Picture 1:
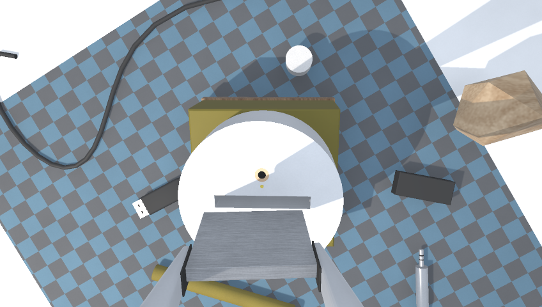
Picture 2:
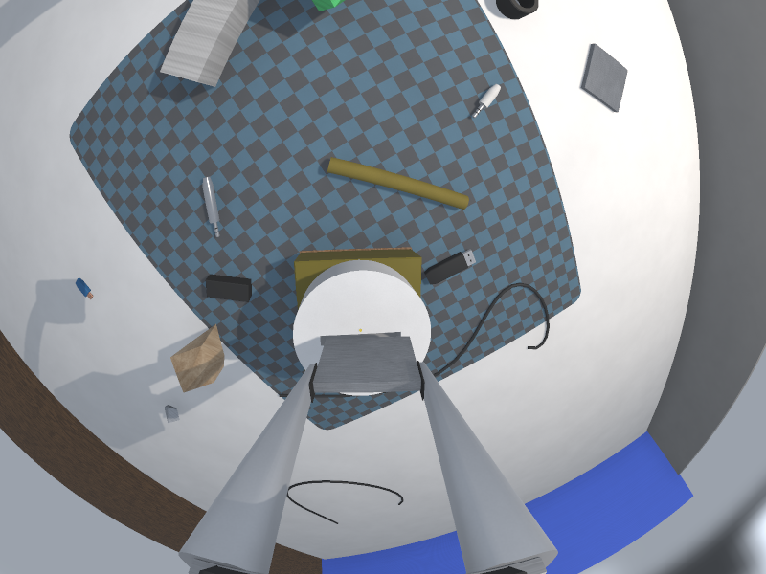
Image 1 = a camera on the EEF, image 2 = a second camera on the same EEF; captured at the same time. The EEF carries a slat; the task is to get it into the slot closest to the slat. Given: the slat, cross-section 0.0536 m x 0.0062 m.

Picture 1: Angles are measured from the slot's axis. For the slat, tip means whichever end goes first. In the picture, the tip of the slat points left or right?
left
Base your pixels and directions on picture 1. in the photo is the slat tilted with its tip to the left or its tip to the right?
left
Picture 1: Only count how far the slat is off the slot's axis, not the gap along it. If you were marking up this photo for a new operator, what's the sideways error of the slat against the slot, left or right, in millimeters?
Left, 3 mm
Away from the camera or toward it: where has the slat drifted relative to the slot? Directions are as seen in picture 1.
Away from it
